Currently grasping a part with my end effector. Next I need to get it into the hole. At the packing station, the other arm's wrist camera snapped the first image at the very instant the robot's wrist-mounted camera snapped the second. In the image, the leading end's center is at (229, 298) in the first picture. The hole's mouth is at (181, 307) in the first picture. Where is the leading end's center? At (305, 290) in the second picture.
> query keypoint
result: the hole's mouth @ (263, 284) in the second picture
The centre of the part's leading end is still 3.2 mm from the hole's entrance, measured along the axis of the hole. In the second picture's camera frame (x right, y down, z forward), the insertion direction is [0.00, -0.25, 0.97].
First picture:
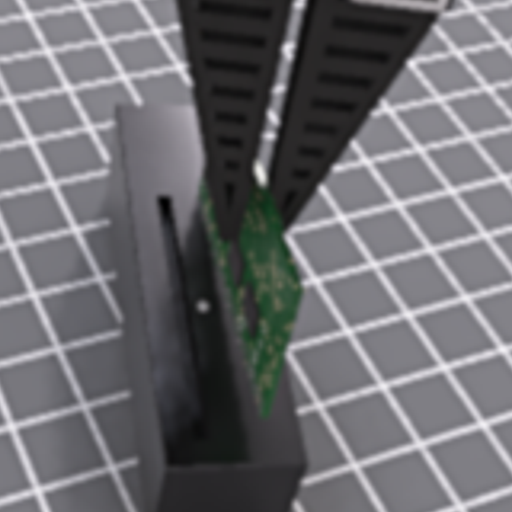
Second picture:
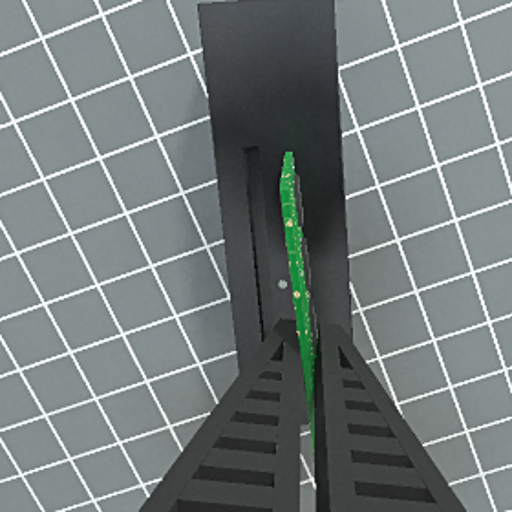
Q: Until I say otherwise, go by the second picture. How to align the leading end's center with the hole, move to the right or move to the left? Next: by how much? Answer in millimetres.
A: Left, 10 mm
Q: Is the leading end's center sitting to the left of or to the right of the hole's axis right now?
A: Right
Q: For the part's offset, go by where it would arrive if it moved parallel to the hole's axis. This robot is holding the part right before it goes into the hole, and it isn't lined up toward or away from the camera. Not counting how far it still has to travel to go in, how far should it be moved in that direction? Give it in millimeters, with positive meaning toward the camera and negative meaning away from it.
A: -1 mm
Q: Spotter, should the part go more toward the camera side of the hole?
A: No
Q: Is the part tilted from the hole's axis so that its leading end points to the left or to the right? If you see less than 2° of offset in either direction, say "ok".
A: ok
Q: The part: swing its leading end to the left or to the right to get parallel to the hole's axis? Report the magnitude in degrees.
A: 0°
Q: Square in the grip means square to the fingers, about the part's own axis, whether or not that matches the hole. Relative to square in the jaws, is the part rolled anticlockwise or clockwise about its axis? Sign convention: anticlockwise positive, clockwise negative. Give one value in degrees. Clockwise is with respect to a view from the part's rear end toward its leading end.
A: +13
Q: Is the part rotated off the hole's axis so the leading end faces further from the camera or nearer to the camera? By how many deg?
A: Further, 5°
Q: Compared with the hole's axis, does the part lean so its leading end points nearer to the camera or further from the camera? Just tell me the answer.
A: Further
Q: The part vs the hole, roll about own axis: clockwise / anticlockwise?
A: Anticlockwise
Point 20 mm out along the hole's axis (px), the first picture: (193, 246)
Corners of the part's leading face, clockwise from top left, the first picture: (198, 202), (204, 201), (266, 413), (259, 413)
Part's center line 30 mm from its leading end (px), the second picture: (307, 355)
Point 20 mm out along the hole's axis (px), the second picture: (257, 330)
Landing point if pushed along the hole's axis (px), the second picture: (305, 283)
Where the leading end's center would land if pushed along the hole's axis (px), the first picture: (227, 308)
